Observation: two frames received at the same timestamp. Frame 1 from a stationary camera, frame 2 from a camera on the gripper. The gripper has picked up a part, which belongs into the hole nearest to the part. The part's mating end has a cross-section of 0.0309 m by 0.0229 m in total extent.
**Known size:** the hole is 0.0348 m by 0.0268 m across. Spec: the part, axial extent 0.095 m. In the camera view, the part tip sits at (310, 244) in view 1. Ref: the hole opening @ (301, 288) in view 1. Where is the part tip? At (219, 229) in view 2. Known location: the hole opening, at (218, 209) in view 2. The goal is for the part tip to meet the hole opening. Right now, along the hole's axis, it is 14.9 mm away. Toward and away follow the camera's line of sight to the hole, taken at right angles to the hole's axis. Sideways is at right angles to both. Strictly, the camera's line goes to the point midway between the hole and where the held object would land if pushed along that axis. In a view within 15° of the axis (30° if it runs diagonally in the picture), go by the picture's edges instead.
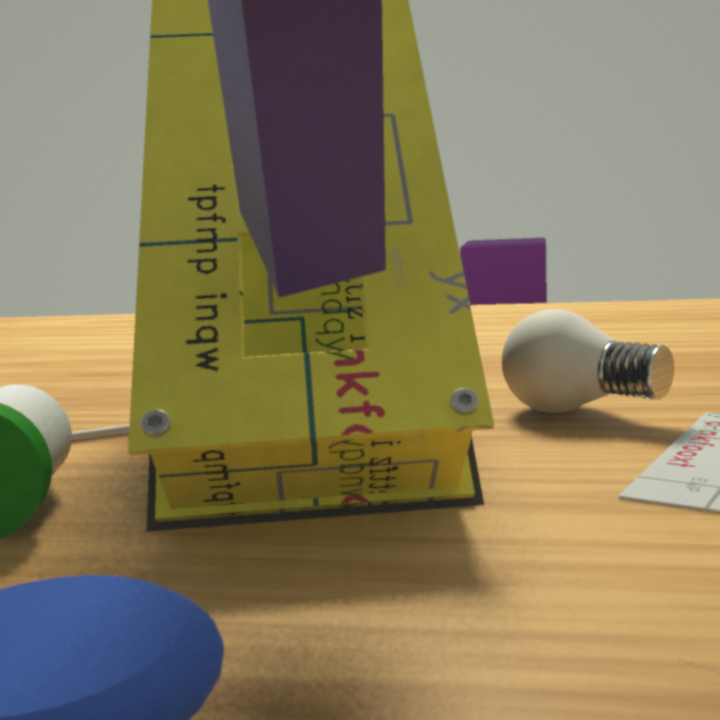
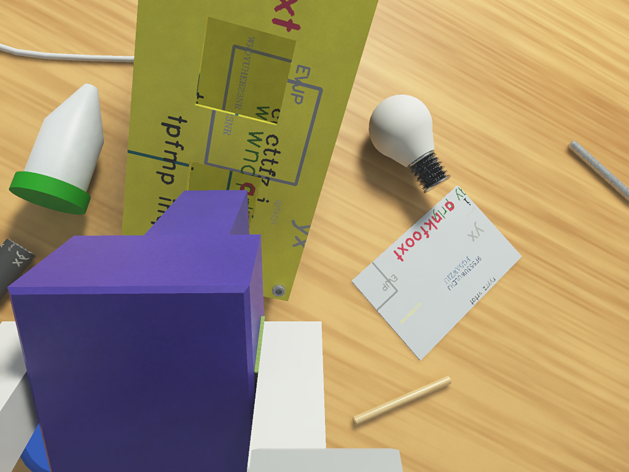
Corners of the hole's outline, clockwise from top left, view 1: (240, 234), (353, 228), (367, 347), (244, 355)
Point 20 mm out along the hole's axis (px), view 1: (298, 229)
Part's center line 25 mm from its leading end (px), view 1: (301, 142)
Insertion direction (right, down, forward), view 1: [-0.02, 0.55, 0.83]
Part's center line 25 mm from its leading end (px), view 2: (206, 254)
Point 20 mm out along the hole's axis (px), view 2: (210, 234)
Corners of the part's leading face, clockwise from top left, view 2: (188, 192), (244, 192), (247, 264), (194, 264)
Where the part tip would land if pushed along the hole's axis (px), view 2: (224, 210)
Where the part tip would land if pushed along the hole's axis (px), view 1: (312, 287)
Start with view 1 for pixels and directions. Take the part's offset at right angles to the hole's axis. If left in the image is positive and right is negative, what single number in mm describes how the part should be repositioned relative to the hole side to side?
+2 mm
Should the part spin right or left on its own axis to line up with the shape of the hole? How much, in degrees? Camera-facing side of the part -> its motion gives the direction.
14° left
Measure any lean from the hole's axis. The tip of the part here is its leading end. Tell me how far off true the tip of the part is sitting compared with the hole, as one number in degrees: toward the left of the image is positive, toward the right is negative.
-2°
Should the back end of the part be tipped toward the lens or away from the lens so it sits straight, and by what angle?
Toward the lens, 11°
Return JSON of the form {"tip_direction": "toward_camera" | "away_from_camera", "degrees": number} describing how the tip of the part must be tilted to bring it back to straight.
{"tip_direction": "away_from_camera", "degrees": 11}
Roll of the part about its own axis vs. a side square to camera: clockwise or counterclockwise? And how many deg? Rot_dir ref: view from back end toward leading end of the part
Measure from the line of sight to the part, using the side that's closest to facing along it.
14° counterclockwise
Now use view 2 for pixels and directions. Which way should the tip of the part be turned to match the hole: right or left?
Left
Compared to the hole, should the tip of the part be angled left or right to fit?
Left.
